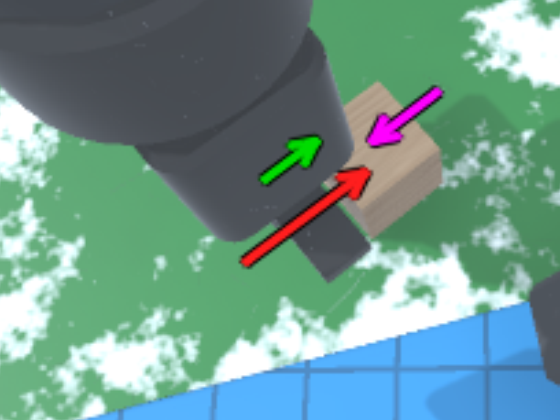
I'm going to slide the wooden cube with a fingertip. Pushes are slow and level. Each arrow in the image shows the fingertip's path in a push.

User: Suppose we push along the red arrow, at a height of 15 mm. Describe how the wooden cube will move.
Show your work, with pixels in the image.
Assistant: The push goes from (245, 261) to (364, 173).
In the image, it goes mostly right.
The center of mass is at (375, 161).
The push's line passes through the center of mass.
Pushing right, through the center of mass, slides it with almost no turn.
Answer: It slides along with almost no turn.
